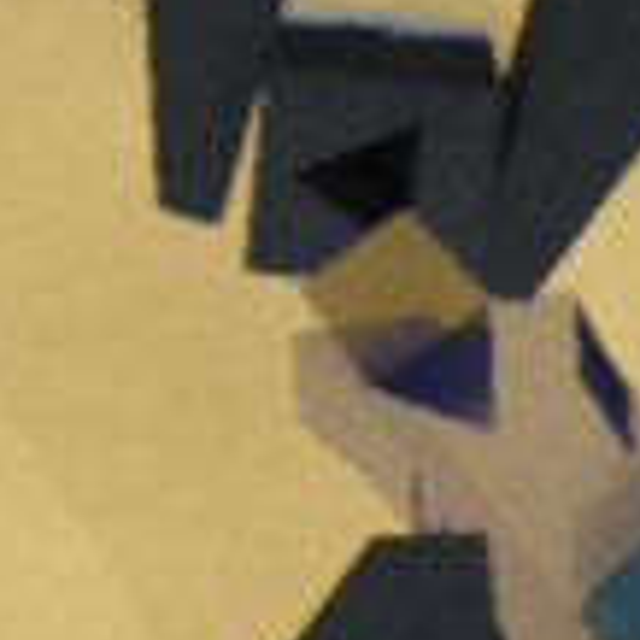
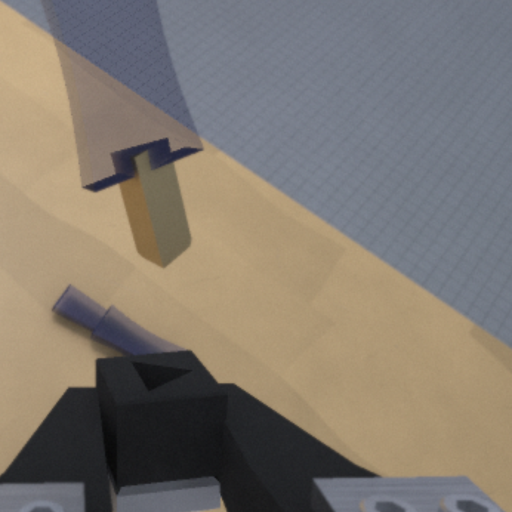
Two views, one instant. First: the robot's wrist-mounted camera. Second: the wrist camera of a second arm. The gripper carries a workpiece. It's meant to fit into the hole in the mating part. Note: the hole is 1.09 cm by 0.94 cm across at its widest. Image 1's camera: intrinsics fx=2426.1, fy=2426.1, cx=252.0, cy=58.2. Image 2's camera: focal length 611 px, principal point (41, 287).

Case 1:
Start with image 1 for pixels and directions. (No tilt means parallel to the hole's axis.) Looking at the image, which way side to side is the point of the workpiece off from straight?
Left
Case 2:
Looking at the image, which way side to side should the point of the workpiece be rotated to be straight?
Right
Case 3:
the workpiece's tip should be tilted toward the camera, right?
no
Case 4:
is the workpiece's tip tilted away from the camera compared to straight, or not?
no
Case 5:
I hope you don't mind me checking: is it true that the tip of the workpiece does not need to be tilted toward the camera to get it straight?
Yes
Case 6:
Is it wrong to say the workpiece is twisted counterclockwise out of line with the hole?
No
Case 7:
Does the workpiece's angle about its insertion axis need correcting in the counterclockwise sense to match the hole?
No.
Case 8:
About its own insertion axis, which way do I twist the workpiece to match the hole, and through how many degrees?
Clockwise, through 10 degrees.
